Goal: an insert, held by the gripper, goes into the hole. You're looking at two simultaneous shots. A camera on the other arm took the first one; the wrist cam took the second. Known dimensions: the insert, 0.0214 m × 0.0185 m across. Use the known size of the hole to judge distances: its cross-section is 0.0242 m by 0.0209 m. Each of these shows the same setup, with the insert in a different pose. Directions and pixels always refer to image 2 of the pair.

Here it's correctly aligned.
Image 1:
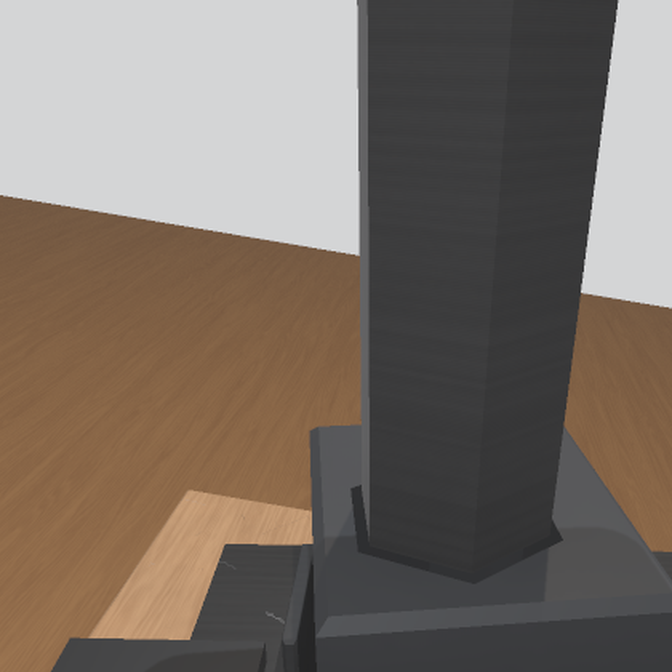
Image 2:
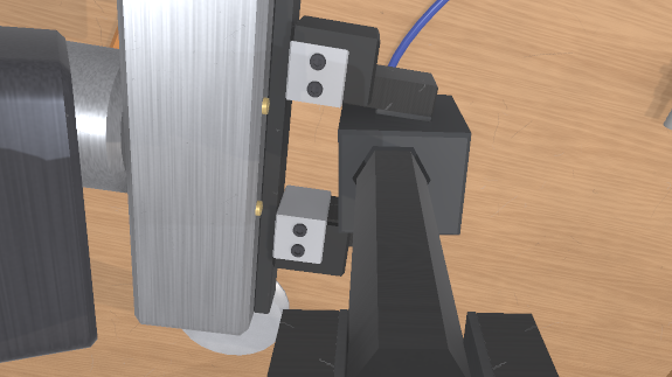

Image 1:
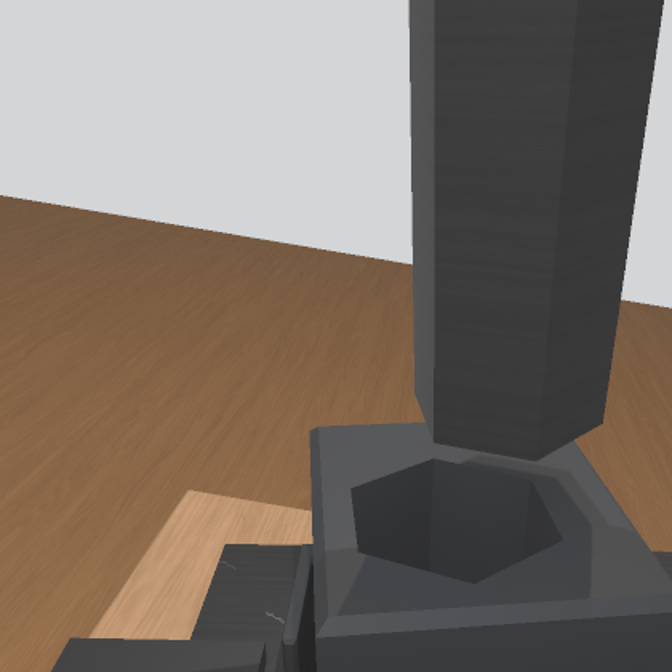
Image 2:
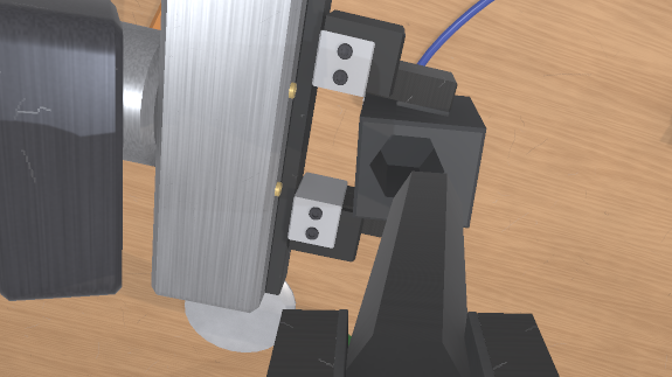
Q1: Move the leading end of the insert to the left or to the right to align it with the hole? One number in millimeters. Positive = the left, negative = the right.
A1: +5.6
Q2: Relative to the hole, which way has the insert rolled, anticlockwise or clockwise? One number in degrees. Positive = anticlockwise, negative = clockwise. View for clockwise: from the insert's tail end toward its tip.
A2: +3
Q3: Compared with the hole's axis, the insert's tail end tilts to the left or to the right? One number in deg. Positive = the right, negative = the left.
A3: -5
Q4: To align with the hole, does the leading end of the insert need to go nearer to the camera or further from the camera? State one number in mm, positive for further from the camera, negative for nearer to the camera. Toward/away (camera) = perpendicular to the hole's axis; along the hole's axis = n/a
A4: -8.1
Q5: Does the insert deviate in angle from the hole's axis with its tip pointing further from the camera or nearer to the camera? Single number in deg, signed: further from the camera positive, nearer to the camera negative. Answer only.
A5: +4

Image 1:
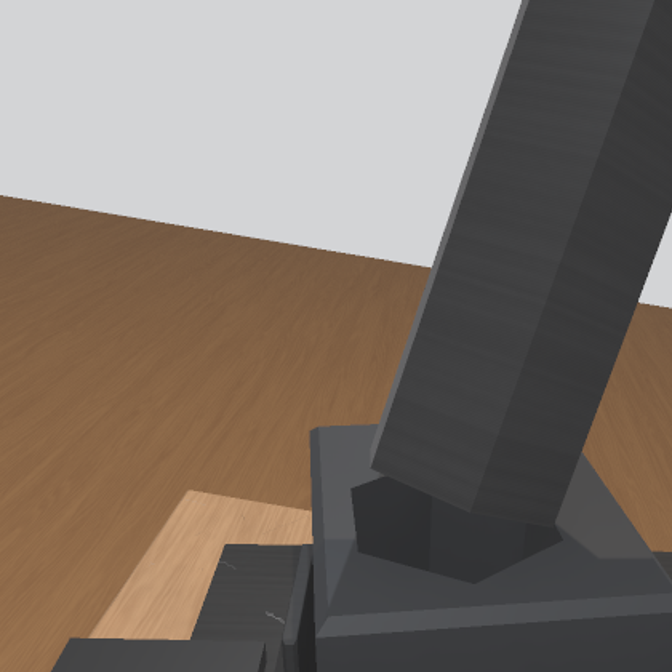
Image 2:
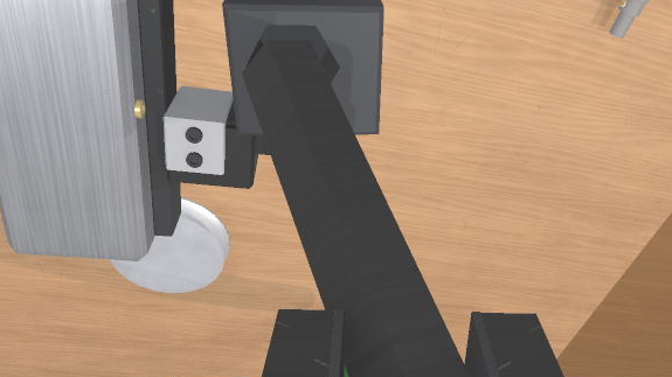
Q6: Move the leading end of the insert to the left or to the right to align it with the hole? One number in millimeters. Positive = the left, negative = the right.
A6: -2.1
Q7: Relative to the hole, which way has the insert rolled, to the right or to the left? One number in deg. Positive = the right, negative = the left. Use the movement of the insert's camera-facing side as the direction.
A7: +8
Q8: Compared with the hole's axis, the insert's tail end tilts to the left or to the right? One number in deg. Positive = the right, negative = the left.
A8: +19
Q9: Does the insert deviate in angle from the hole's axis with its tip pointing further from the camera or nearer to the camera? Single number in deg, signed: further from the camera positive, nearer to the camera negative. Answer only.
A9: -18
